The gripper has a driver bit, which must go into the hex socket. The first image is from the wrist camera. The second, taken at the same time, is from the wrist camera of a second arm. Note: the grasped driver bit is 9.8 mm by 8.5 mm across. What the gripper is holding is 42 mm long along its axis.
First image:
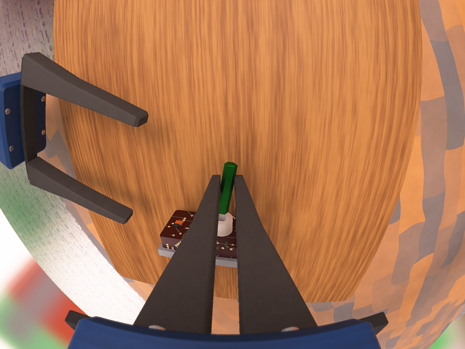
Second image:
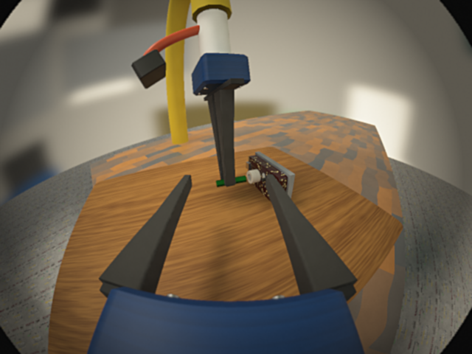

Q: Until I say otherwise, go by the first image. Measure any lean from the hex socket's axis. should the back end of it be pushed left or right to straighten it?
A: left

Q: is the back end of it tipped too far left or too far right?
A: right
